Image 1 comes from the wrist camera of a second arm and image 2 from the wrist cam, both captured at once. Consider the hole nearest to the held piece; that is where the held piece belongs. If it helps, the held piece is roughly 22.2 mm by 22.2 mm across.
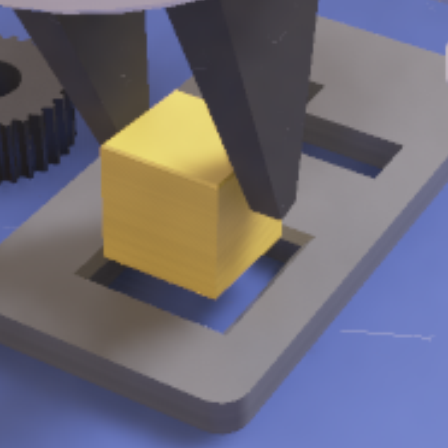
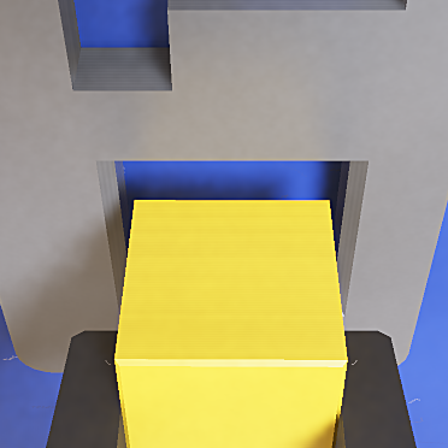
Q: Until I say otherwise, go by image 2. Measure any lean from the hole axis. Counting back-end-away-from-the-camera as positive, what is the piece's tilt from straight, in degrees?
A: -4.3 degrees
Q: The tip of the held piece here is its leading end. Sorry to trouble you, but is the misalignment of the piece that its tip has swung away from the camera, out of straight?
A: Yes
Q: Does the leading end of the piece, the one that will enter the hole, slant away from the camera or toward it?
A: away
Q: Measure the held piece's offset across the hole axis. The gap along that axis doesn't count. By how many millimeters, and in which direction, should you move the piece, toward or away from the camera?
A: 0.7 mm toward the camera
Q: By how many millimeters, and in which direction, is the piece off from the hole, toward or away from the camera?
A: 0.7 mm away from the camera
